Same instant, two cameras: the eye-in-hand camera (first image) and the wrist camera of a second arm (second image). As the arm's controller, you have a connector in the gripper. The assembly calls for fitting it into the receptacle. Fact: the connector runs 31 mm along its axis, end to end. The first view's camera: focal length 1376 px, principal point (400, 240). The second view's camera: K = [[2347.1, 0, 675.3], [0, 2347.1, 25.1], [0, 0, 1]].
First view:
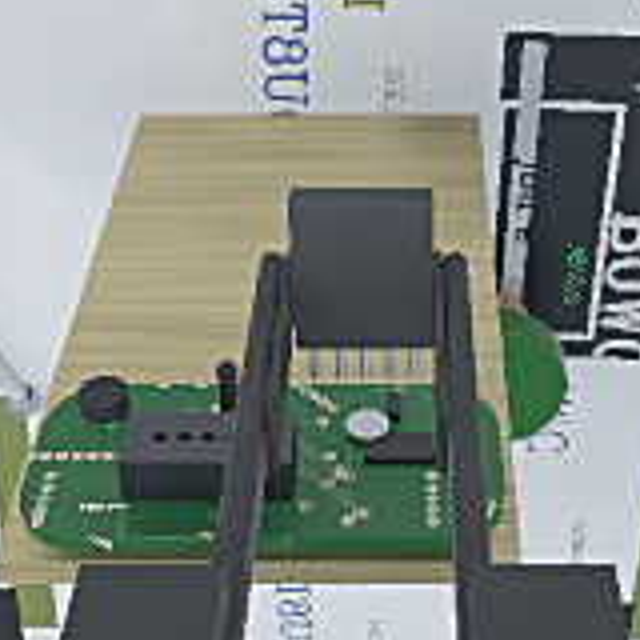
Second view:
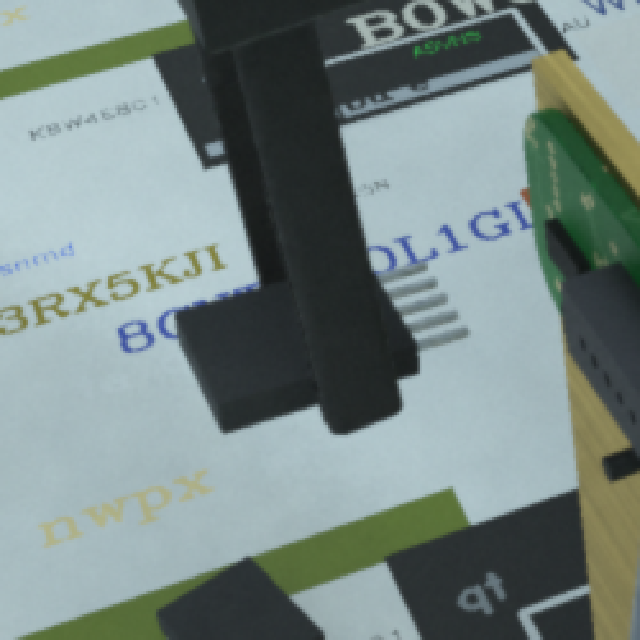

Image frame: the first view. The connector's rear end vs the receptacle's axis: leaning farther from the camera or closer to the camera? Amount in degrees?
Closer, 3°
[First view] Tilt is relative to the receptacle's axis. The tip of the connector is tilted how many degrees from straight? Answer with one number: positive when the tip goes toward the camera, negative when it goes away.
-3°
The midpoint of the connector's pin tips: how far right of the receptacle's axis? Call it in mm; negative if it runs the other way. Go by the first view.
+22.9
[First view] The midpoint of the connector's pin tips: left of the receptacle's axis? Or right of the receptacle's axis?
Right
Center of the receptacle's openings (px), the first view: (208, 436)
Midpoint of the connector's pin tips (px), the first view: (365, 376)
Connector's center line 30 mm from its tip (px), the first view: (361, 203)
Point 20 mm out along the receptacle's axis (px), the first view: (196, 326)
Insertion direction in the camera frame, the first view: [0.00, 0.83, 0.55]
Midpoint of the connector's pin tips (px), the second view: (446, 297)
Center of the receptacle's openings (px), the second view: (606, 378)
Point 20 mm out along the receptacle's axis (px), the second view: (445, 438)
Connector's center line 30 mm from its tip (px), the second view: (206, 369)
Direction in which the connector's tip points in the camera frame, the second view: [0.90, -0.24, 0.37]
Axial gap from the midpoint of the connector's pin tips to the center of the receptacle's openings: 11.0 mm
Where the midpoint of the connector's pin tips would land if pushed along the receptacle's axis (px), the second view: (529, 269)
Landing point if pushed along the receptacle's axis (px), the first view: (366, 435)
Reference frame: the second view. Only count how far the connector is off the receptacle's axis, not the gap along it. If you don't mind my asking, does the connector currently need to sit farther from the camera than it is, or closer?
closer
